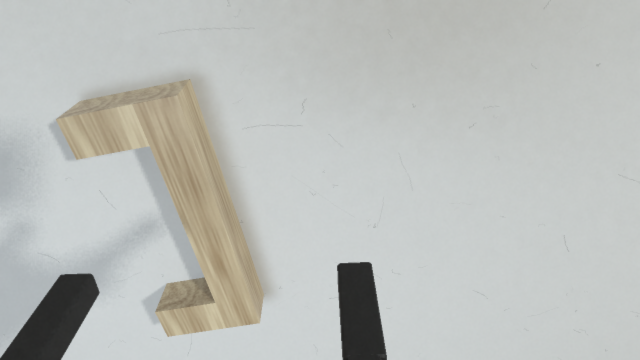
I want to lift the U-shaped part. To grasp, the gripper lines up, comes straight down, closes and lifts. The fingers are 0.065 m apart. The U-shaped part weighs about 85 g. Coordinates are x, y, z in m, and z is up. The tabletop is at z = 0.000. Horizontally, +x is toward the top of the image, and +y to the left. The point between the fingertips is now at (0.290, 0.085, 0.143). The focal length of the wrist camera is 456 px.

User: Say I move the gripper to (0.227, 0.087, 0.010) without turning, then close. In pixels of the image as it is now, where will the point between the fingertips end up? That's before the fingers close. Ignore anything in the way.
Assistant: (268, 208)

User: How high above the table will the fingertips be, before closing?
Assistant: 0.010 m

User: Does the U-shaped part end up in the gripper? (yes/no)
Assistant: no
